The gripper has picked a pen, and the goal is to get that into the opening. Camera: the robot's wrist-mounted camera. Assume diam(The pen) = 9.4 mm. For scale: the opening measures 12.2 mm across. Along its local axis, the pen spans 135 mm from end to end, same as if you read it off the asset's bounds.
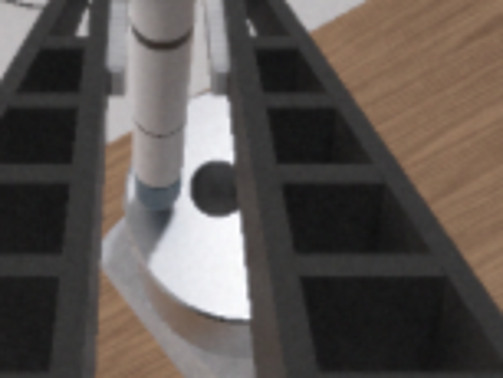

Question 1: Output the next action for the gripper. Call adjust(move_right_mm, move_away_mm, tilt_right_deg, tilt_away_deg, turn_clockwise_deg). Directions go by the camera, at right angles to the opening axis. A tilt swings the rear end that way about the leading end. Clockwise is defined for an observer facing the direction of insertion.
adjust(12.1, 1.4, -4, -1, 0)
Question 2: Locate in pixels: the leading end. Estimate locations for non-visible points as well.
[157, 188]
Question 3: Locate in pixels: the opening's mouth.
[218, 188]
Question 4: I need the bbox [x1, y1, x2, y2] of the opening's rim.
[188, 159, 247, 218]
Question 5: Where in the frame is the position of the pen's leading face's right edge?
[176, 187]
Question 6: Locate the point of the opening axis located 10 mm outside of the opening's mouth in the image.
[217, 171]
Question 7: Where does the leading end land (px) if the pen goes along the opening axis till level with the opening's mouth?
[159, 200]
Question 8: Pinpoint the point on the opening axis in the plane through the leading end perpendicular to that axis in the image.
[218, 176]
